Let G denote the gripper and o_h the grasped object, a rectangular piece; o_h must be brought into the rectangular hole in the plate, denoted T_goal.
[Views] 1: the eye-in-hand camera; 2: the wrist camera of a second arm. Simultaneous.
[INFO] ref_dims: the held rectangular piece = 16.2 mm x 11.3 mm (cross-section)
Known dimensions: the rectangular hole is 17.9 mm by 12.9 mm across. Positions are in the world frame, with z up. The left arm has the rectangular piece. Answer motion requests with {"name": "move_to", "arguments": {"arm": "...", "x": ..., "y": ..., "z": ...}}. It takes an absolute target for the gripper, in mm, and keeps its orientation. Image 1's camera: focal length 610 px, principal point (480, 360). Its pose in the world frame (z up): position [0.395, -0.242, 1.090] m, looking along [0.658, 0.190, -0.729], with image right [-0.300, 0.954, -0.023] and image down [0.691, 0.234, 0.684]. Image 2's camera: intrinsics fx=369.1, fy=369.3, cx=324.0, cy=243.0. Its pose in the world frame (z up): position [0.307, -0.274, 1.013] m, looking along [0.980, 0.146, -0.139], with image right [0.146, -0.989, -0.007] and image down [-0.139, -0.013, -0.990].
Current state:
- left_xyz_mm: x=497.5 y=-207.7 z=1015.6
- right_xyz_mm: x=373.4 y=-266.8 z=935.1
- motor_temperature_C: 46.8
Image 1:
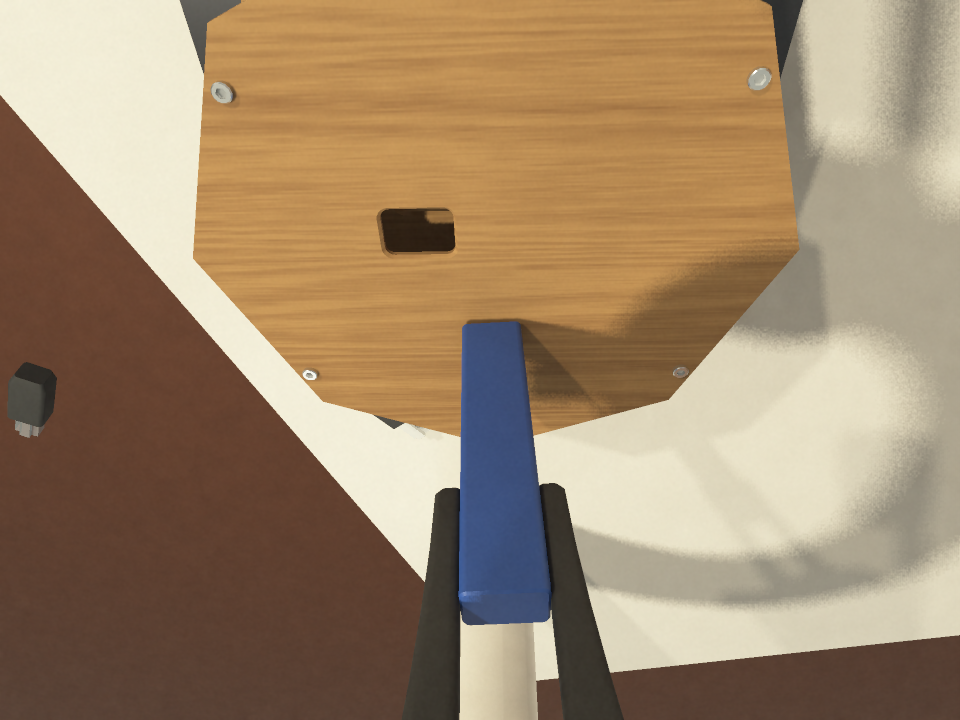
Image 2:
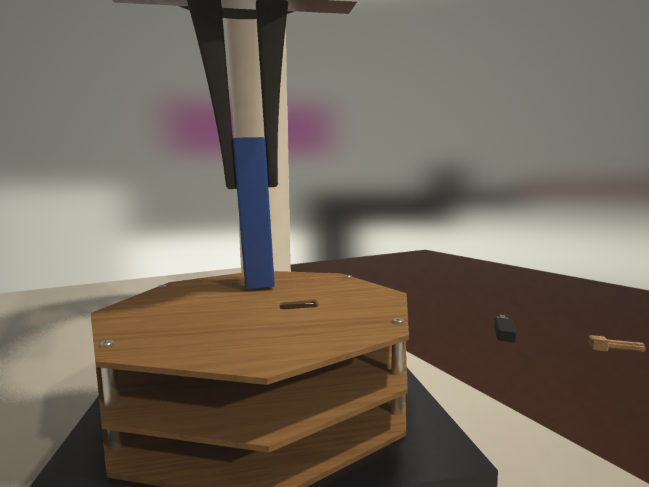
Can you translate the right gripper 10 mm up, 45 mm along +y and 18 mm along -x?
{"name": "move_to", "arguments": {"arm": "right", "x": 355.4, "y": -221.8, "z": 945.1}}

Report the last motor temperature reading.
46.8 C
